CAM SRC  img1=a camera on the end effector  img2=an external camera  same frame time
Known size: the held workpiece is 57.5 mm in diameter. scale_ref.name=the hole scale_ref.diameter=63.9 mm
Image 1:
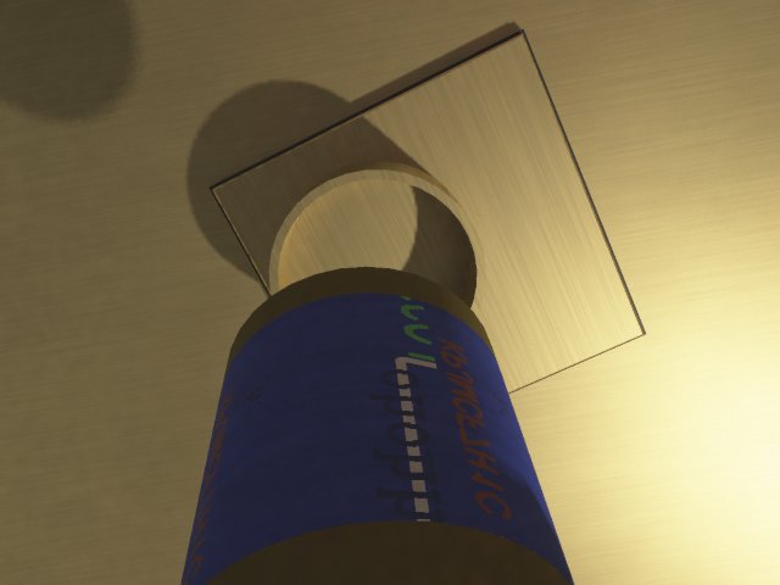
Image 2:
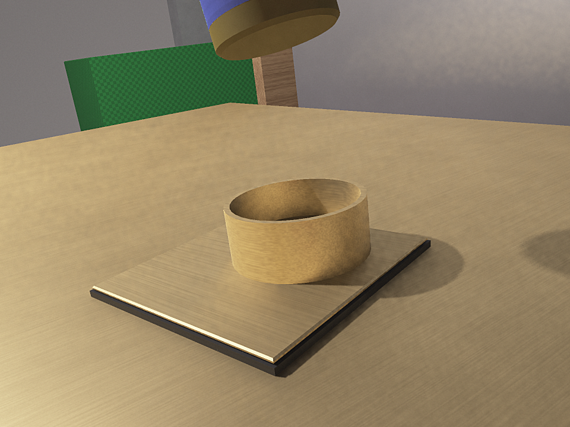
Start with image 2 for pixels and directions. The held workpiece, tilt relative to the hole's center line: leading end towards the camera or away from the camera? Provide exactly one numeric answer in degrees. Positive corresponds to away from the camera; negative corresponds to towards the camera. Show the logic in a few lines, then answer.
If it were straight, the held workpiece would be seen about 90° from end-on
It's seen about 102° from end-on
Its back end leans 102 - 90 = 12° away from the camera, so its leading end points towards the camera
Answer: -12
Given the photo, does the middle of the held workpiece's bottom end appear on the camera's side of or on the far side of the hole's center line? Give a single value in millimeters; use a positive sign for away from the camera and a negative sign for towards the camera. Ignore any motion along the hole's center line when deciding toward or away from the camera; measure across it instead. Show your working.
Image 2: leading end at (279, 39), hole at (294, 197)
Image 1: leading end at (361, 376), hole at (377, 278)
Let g be the gap along the axis, d the offset away from image 2's camera, and s the offset to the right in image 2
s ≈ 1.4 mm
In image 2 it looks 70.8 mm out along the axis: 0.96 g + 0.3 d = 70.8
In image 1 it looks 21.4 mm out along the axis: 0.26 g + 0.9 d - 0.34 s = 21.4
Solving: g = 72.7 mm, d = 3.3 mm
Answer: +3.3
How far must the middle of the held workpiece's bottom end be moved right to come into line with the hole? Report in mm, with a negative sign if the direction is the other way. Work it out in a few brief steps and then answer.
Leading end at (279, 39), hole at (294, 197)
Gap along the axis ≈ 73.2 mm
Pushed straight in, it lands at (297, 195)
Its miss has a component of 2.9 px right
Scale that way ≈ 2.05 px/mm
Offset = 2.9 / 2.05 = 1.4 mm
Answer: -1.4
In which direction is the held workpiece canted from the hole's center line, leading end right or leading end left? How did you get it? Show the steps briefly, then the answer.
Leading end at (279, 39)
10 mm back along its center line: (272, 16)
If it were straight, that would be at (276, 15)
The difference has a component of 3.9 px left
At about 2.27 px/mm, that's 3.9 / 2.27 = 1.7 mm
Its back end leans asin(1.7 / 10) = 10° that way, so its leading end points right
Answer: right
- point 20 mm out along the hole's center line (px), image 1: (376, 296)
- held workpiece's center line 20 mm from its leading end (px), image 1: (366, 442)
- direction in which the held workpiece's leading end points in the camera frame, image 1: [-0.07, -0.52, 0.85]
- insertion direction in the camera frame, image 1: [0.00, -0.27, 0.96]
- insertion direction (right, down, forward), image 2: [0.12, 0.94, 0.32]
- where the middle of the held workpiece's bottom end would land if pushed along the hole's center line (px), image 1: (370, 285)
